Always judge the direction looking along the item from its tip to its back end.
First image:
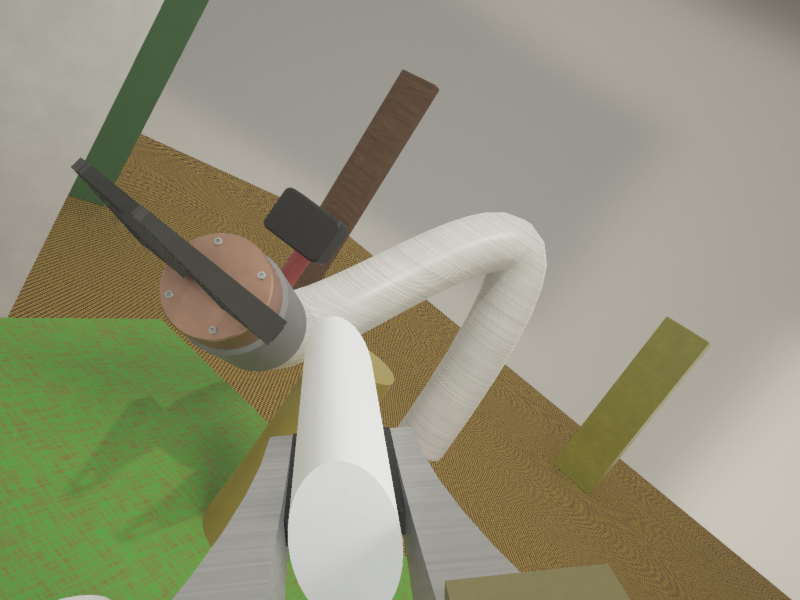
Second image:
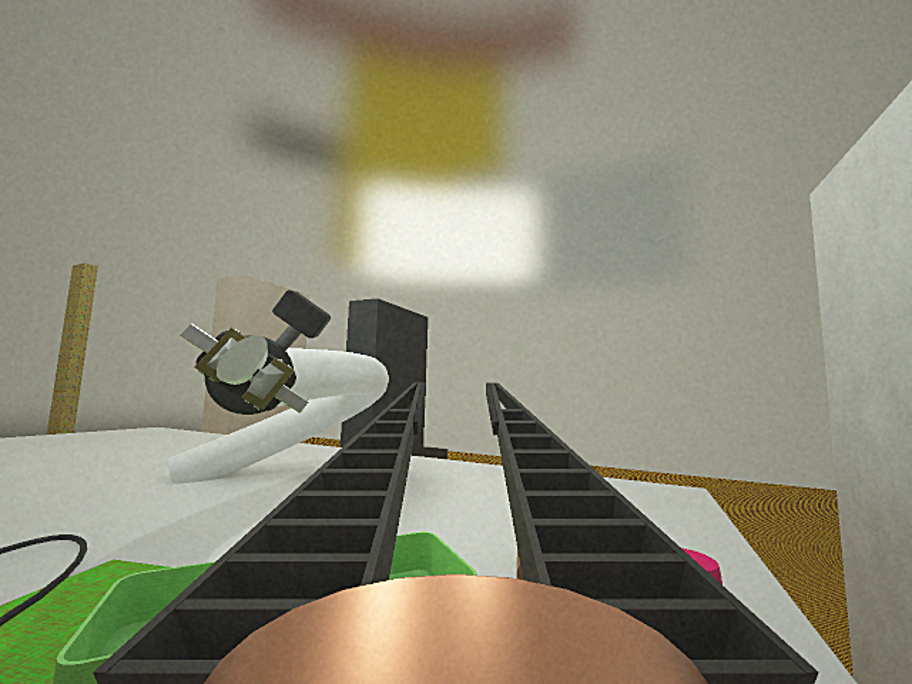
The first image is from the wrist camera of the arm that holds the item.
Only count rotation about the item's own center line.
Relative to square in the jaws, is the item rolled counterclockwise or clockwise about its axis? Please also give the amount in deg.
clockwise, 5°
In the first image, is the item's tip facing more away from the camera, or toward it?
away
